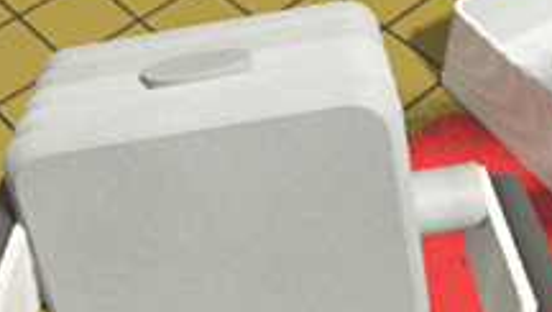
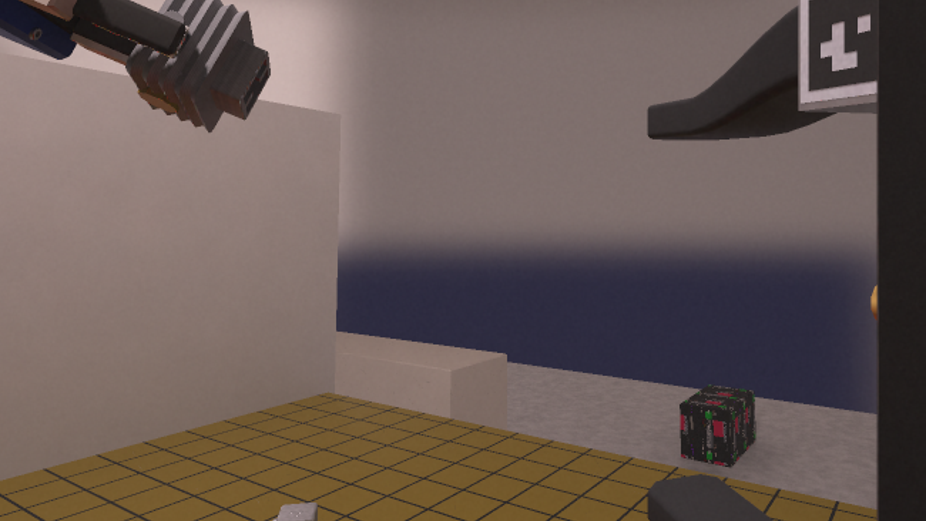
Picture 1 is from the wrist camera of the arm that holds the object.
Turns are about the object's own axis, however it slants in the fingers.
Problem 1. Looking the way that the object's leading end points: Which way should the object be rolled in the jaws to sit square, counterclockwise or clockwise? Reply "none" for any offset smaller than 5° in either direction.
clockwise
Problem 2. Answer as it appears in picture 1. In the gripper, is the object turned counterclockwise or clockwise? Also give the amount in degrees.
10° counterclockwise
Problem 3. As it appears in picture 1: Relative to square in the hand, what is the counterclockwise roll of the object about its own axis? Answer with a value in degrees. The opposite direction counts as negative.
10
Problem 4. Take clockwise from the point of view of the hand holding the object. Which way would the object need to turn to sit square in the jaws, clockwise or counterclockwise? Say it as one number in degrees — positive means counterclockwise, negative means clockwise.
-10
